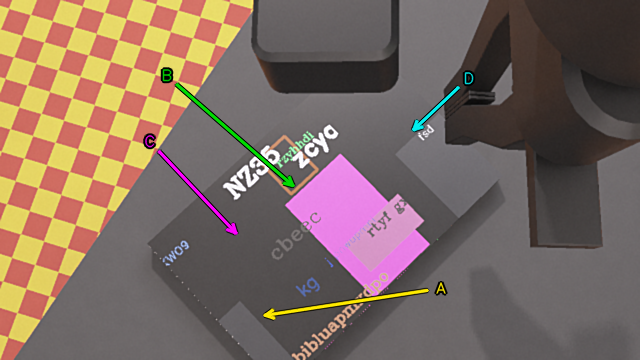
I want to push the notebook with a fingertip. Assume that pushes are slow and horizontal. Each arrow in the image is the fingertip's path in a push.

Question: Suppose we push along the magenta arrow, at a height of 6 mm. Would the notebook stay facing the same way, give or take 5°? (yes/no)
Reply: no
